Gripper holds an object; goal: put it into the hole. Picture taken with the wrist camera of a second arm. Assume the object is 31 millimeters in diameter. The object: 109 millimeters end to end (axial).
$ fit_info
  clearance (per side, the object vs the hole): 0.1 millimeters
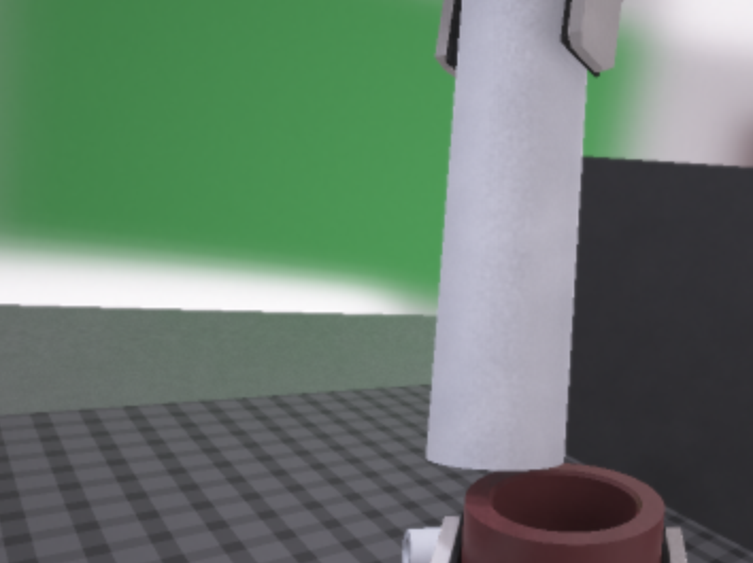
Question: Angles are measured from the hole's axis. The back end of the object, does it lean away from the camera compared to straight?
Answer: Yes
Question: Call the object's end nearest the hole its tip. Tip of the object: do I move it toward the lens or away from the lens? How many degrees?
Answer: Away from the lens, 10°
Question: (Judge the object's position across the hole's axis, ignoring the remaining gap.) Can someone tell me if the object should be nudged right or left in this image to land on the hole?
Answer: It should be nudged right.
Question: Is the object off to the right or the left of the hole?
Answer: It's off to the left.
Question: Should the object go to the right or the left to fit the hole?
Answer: It should go to the right.
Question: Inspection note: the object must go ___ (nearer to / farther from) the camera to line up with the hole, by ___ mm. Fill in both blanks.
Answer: Nearer to, 9.9 mm
